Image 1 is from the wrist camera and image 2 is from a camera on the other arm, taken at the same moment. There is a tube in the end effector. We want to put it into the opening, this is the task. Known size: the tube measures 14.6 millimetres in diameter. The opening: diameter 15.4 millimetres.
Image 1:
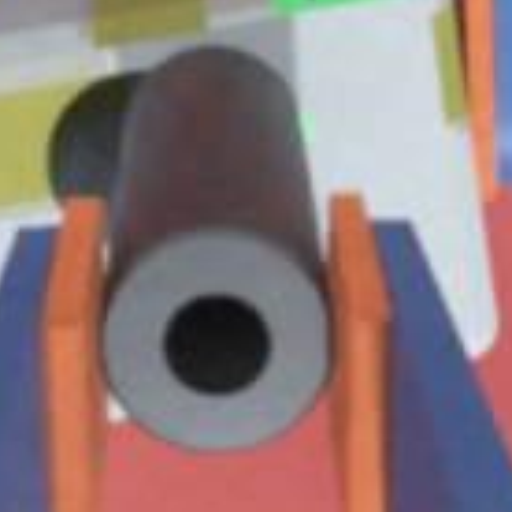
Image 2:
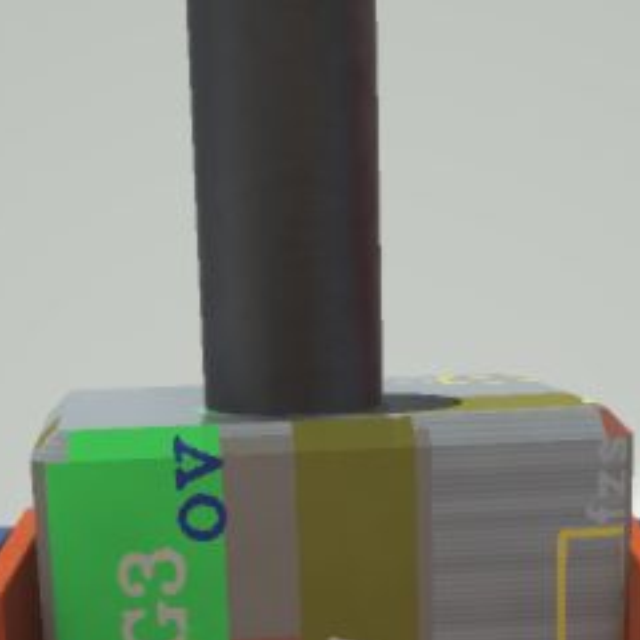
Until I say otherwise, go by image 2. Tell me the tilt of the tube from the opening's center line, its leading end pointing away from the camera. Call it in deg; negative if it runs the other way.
0
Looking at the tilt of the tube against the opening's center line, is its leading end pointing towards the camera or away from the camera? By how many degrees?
0°
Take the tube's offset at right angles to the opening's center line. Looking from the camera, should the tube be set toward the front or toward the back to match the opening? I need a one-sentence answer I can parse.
It should be set toward the back.
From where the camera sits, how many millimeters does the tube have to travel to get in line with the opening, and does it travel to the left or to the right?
6 mm, to the right
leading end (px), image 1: [213, 133]
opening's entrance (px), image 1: [138, 163]
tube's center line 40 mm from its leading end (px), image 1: [216, 291]
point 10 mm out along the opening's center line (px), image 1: [135, 197]
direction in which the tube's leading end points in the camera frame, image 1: [-0.02, -0.38, 0.92]
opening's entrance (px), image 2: [370, 403]
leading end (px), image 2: [294, 404]
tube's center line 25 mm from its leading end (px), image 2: [283, 83]
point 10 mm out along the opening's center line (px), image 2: [368, 280]
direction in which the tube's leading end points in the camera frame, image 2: [0.02, 0.97, 0.25]
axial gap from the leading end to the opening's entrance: 0 mm
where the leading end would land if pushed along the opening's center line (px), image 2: [294, 408]
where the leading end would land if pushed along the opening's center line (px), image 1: [213, 132]
